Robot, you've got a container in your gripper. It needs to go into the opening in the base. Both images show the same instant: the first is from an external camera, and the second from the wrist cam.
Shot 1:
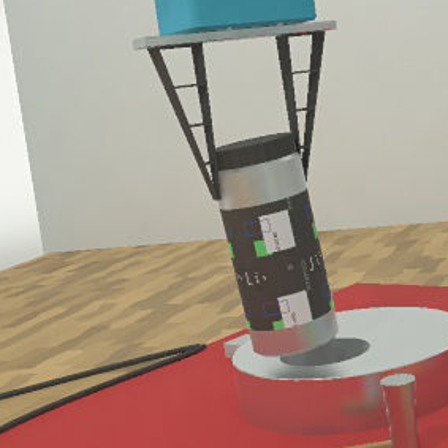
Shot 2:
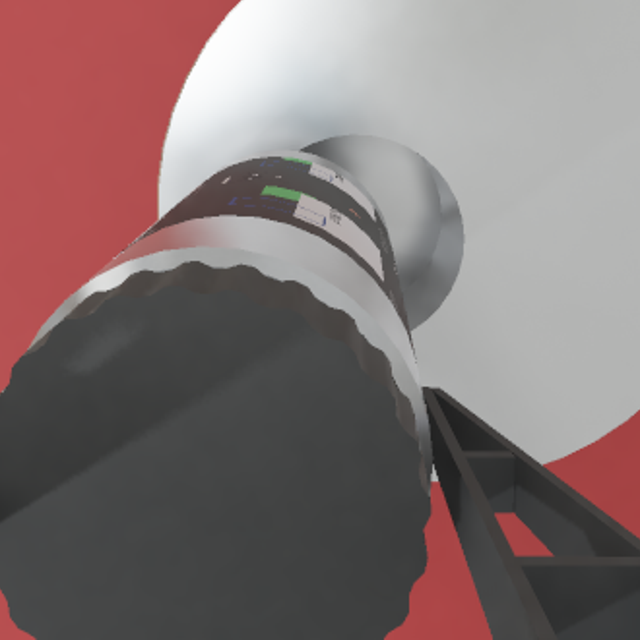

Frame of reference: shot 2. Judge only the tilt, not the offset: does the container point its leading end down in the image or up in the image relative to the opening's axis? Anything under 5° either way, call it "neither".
neither

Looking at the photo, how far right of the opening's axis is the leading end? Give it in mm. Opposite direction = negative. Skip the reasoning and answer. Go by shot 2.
-19.8

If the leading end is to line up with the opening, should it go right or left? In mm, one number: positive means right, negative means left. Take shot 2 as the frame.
19.8

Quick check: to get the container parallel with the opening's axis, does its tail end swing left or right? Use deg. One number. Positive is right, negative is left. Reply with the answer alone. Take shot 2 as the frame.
5

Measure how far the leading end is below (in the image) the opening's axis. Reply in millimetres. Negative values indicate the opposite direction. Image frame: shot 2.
0.7
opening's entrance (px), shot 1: (325, 351)
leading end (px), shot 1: (296, 341)
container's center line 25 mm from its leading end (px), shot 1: (288, 304)
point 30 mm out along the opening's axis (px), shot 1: (319, 306)
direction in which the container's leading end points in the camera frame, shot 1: [0.21, 0.97, 0.13]
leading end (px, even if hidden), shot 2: (282, 255)
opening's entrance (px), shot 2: (354, 242)
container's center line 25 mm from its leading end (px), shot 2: (274, 279)
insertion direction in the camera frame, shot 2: [0.02, -0.16, 0.99]
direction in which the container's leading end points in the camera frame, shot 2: [0.10, -0.13, 0.99]
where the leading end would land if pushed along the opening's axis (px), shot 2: (282, 245)
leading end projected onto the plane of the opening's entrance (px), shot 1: (299, 359)

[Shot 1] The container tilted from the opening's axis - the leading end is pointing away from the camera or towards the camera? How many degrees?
1° away

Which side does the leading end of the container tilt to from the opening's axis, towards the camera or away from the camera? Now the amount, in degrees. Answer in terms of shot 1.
1° away

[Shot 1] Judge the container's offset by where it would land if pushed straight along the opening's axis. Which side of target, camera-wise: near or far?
Near.
